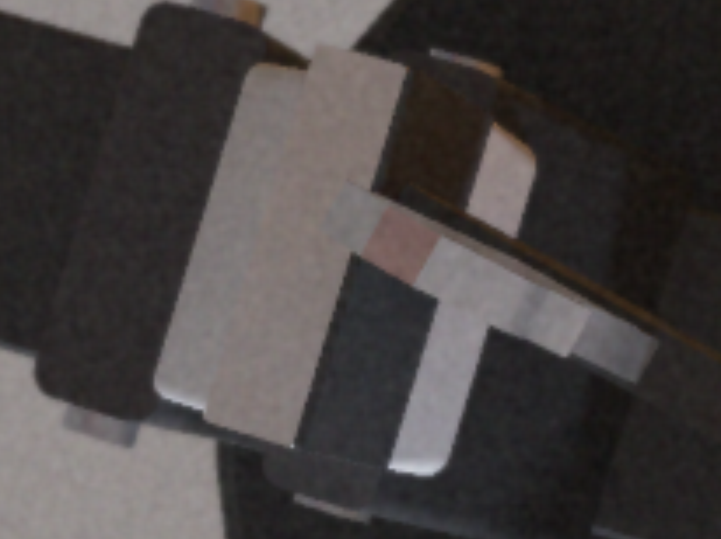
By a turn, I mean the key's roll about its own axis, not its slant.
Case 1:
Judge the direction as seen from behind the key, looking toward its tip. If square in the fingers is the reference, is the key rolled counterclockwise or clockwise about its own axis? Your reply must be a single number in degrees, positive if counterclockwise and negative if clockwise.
13
